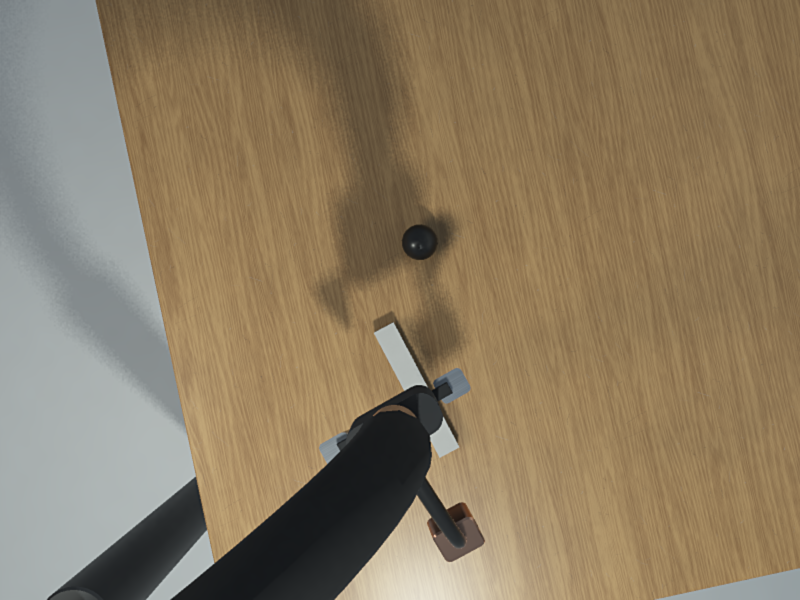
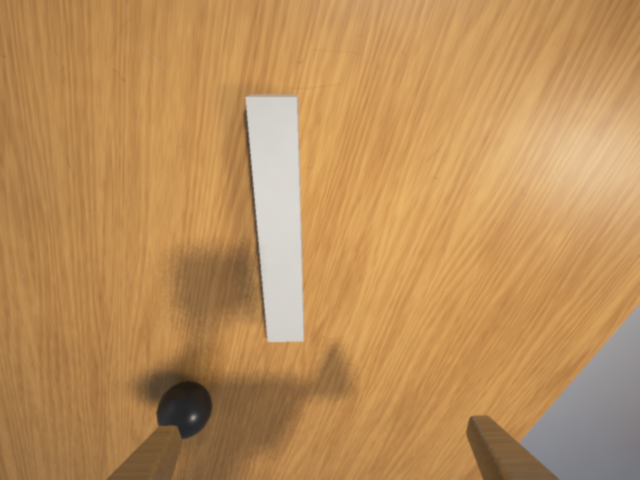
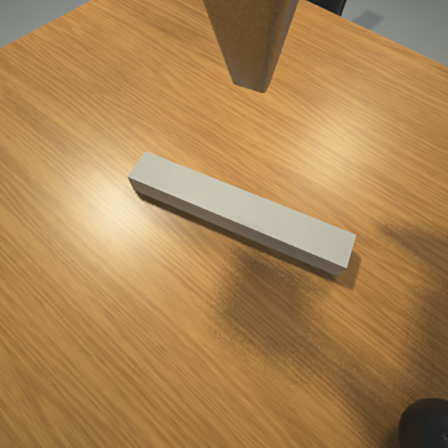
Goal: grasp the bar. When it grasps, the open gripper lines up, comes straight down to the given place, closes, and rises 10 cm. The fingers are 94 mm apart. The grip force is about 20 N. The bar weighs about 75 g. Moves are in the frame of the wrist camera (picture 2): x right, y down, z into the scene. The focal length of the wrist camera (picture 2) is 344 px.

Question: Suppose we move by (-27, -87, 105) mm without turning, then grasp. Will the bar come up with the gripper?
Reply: Yes
